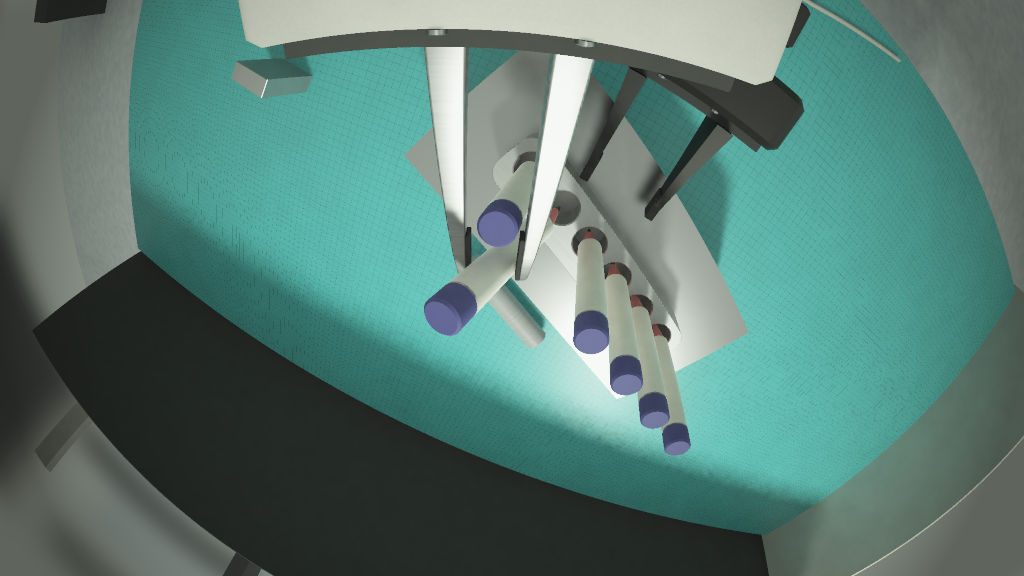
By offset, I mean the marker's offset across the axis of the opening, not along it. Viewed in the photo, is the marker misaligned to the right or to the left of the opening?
Left

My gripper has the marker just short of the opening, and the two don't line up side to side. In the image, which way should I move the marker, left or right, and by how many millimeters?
Right, 2 mm

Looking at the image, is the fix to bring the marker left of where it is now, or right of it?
The fix is to bring it right.

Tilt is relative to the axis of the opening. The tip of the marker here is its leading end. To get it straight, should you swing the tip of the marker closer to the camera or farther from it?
farther

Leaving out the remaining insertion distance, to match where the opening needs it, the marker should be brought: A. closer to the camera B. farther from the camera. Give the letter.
B

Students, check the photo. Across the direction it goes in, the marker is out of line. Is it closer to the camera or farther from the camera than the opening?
Closer

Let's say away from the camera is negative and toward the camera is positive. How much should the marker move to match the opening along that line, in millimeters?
-2 mm

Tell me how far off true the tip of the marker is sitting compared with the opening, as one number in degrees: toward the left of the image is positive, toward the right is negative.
-14.2°

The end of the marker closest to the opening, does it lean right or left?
It leans right.

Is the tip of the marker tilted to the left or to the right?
The tip is tilted to the right.
